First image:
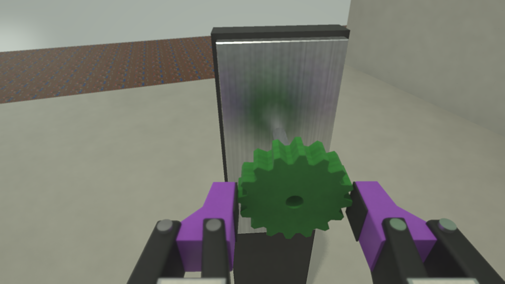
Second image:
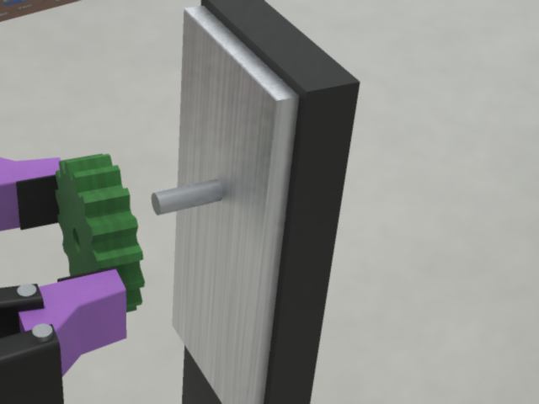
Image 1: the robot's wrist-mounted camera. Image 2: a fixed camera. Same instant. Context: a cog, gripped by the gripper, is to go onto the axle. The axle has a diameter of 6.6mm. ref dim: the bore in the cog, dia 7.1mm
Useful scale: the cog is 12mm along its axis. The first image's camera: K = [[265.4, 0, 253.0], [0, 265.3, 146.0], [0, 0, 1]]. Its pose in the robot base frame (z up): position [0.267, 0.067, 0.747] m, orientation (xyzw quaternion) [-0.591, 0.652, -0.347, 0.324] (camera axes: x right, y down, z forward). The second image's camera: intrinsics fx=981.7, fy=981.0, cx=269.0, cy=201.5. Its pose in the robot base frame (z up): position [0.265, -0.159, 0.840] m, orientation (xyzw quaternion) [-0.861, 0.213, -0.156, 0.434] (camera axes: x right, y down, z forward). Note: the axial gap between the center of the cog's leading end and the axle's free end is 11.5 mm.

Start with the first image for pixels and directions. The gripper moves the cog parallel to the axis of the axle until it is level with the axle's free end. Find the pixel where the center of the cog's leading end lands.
(286,165)

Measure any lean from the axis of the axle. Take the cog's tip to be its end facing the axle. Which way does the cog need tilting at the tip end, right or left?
Left

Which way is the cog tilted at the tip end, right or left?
Right

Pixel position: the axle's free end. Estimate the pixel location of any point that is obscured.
(284,155)

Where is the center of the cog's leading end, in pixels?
(291,181)

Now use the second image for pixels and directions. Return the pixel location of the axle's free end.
(155,204)

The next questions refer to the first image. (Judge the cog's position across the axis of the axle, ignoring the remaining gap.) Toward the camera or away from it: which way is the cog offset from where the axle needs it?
Away

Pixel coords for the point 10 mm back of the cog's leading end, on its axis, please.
(294,198)

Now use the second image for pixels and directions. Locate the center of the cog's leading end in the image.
(118,231)

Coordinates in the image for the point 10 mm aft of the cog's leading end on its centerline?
(83,239)

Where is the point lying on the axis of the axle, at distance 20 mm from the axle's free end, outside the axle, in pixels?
(87,219)

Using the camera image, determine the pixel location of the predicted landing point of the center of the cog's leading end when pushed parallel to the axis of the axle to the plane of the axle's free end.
(157,222)

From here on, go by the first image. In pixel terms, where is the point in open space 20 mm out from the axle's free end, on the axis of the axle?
(292,184)

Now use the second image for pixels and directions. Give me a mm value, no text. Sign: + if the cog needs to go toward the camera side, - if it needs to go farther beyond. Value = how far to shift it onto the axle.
2.6

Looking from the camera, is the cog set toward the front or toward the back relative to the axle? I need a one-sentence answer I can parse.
It is set toward the back.
